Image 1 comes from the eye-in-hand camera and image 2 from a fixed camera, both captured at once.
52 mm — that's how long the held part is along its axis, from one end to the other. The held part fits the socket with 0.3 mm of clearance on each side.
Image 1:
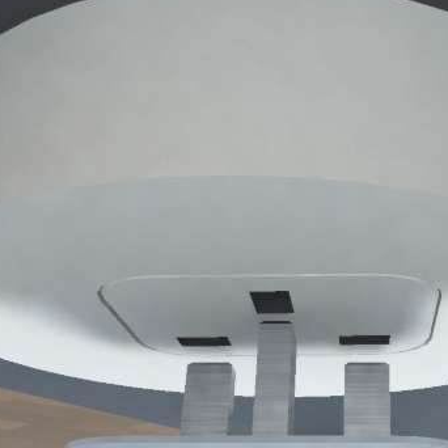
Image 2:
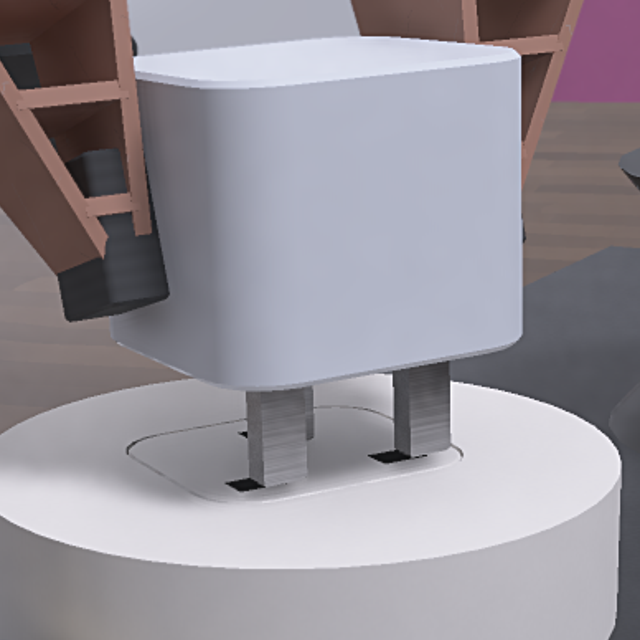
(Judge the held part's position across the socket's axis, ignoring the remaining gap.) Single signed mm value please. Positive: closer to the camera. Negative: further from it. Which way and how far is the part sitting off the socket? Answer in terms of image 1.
-5.6
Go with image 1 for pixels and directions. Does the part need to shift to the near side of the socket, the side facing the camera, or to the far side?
near
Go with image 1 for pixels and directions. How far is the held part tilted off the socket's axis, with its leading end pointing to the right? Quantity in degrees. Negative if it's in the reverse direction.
0.7
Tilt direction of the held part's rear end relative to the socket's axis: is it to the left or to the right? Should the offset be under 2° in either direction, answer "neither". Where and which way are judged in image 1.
neither
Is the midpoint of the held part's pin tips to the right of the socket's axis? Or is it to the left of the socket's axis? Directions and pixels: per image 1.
right
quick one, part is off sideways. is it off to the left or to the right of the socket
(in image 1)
to the right
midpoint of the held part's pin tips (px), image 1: (284, 346)
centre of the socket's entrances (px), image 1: (278, 320)
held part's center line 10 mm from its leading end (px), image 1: (280, 424)
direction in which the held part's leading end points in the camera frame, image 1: [0.00, -0.87, 0.50]
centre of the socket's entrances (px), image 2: (292, 451)
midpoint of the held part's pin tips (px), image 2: (315, 448)
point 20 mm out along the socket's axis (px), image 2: (289, 309)
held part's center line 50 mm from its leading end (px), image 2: (302, 74)
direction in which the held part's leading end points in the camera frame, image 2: [0.05, 0.96, 0.27]
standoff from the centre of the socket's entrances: 1.8 mm
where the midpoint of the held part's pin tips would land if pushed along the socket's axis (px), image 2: (315, 461)
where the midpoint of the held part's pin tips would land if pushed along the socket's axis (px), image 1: (284, 333)
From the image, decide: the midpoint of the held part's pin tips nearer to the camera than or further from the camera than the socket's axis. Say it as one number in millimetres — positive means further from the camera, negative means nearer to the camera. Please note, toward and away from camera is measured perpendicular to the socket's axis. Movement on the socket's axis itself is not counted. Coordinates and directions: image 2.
-4.8
